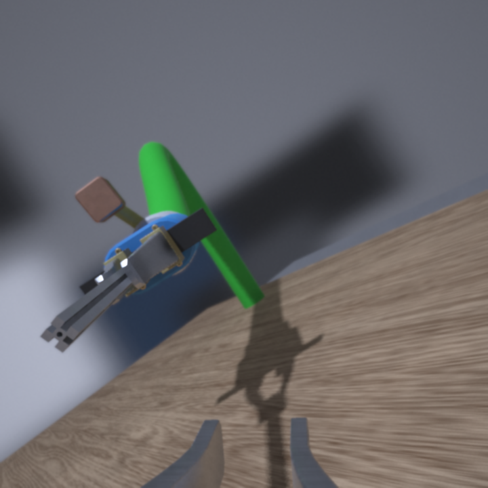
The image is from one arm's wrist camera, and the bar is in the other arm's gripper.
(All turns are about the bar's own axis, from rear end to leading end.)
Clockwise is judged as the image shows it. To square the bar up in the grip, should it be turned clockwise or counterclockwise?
clockwise

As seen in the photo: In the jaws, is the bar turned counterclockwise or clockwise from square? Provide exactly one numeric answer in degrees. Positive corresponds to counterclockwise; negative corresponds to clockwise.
+18

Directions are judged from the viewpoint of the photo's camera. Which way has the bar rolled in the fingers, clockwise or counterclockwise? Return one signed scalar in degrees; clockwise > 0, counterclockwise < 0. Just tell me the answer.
-18

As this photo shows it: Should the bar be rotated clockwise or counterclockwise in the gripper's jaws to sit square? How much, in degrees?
18 degrees clockwise

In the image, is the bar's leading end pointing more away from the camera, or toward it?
toward
